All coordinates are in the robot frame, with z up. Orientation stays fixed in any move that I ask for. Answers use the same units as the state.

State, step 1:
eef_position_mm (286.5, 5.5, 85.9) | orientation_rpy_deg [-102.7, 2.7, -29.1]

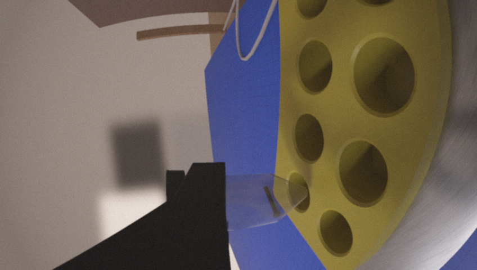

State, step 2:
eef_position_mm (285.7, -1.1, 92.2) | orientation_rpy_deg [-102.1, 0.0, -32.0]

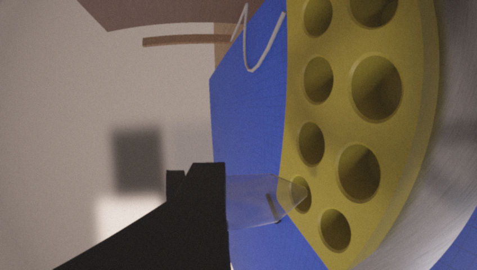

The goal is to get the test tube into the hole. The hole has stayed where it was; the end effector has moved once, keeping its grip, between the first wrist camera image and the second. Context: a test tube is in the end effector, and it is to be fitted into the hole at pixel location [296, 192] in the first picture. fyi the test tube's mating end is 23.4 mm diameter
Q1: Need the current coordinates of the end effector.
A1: (285.7, -1.1, 92.2)

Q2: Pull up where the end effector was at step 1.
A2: (286.5, 5.5, 85.9)
